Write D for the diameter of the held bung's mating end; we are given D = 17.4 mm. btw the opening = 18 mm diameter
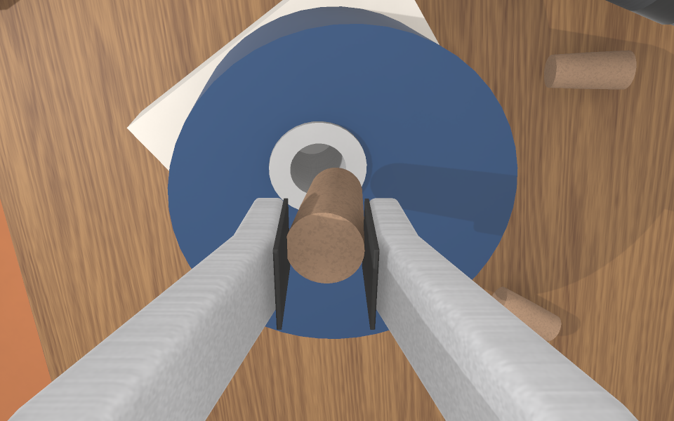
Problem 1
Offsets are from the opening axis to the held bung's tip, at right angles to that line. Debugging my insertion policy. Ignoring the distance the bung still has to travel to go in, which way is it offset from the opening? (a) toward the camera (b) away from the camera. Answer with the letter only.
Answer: b

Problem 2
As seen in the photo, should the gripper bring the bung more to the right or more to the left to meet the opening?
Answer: It should bring it more to the left.

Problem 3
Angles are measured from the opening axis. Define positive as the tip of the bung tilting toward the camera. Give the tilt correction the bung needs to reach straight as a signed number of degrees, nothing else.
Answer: 7

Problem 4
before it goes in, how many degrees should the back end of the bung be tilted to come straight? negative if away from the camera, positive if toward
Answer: -7°

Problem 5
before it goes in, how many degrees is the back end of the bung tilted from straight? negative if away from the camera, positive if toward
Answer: +7°

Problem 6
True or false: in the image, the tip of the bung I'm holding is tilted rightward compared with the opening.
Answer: True
